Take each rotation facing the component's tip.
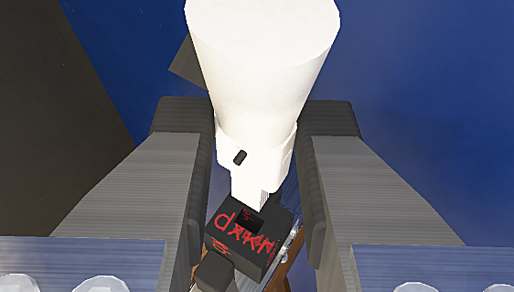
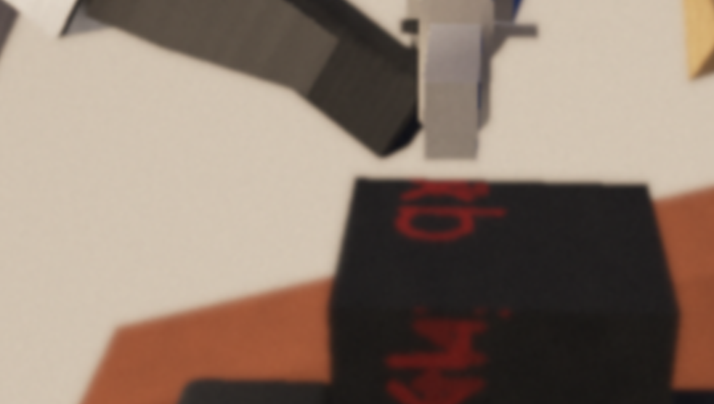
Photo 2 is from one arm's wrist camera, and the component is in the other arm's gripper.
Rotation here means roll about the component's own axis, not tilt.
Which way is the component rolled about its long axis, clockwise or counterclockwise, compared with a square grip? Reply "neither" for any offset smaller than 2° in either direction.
counterclockwise
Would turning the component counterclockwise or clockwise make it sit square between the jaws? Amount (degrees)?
clockwise, 31°
